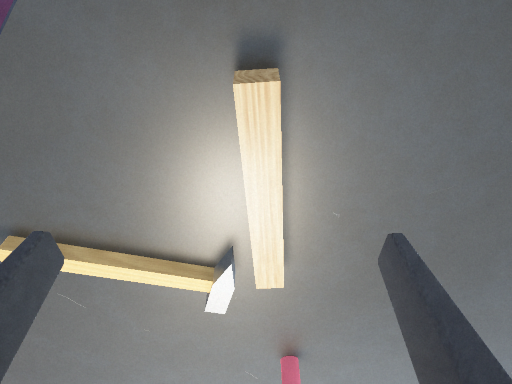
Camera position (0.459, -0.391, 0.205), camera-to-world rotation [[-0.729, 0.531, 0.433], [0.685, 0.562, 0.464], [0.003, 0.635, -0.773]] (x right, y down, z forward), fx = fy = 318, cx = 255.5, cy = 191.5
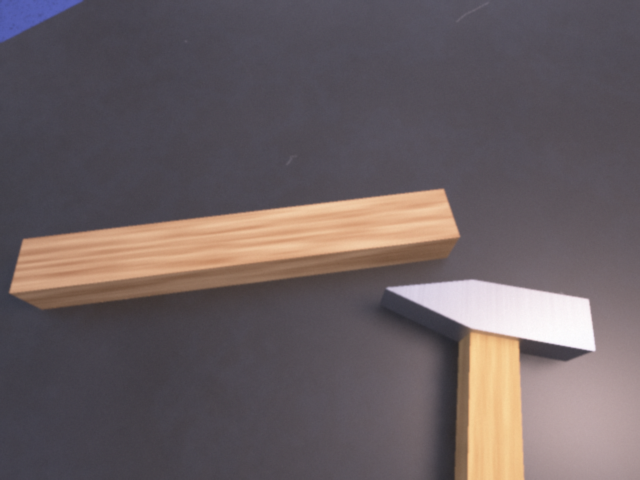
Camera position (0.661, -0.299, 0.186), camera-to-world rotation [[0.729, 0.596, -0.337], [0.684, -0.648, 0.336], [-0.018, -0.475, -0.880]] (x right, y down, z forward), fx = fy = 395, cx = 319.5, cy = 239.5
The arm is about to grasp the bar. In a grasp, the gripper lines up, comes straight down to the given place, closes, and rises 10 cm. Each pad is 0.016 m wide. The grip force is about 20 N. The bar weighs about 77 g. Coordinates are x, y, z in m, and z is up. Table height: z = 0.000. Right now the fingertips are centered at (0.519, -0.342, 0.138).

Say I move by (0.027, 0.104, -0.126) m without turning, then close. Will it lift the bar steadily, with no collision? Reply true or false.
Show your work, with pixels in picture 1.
Open fingertips: (241, 203) and (368, 204)
Their height above the table: 0.013 m
Way in: clear.
The fingers overlap it by 0.010 m from their tips.
Width at the pads: 0.027 m
Once gripped, the pads press on it head-on.
Weight: about 77 g
Center of mass: (264, 202), 0.001 m horizontally from the middle of where it's gripped
The pads can hold that.
Answer: true

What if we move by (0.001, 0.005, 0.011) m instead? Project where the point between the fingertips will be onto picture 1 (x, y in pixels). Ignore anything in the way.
(227, 286)

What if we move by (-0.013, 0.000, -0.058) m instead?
(251, 132)
